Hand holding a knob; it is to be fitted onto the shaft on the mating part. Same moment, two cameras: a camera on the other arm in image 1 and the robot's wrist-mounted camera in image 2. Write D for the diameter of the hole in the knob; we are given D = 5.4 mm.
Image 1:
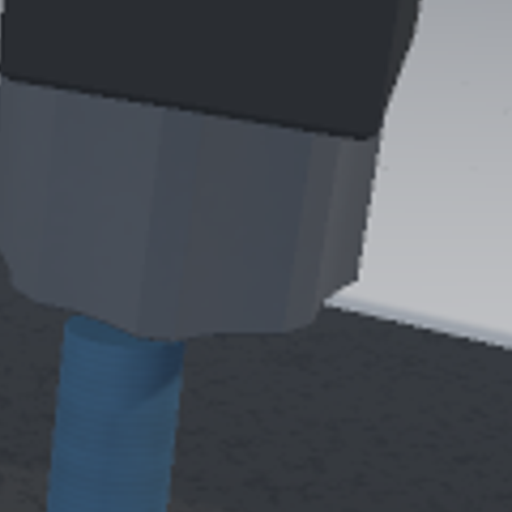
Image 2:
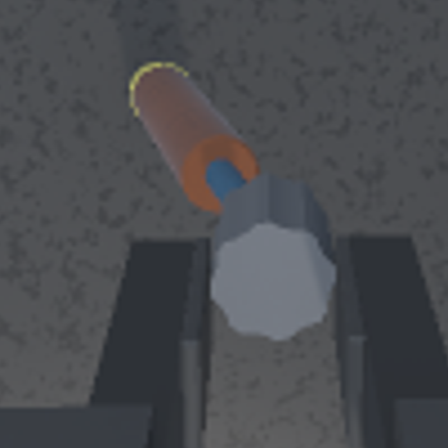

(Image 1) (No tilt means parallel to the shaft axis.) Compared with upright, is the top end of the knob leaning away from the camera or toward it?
toward

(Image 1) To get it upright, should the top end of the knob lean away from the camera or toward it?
away

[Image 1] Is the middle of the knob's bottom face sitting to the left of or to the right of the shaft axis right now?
Right

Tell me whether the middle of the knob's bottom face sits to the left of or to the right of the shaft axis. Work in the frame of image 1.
Right

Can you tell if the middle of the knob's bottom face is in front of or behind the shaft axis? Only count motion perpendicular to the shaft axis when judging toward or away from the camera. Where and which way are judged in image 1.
Behind

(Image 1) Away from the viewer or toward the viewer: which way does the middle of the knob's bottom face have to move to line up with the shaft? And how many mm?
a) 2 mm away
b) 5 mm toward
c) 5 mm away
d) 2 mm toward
d
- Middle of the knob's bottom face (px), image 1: (168,255)
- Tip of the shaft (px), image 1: (125,329)
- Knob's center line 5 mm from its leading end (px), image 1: (181,149)
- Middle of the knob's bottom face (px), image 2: (272,226)
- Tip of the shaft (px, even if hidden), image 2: (250,215)
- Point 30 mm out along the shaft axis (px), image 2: (303,286)
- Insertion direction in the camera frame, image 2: [-0.25, -0.24, 0.94]
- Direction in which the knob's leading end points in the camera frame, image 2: [-0.04, -0.30, 0.95]
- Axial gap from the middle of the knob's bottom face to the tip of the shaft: 3 mm
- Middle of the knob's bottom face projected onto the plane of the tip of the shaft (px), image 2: (267,221)
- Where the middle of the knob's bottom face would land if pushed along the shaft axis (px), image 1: (161,318)

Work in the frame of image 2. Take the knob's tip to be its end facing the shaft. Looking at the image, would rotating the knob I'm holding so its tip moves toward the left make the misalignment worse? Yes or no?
No

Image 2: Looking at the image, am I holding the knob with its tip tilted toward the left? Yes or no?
No

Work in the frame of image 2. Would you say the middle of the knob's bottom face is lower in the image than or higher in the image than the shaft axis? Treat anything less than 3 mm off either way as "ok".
ok

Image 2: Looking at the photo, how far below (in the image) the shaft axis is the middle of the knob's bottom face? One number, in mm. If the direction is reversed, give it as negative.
1
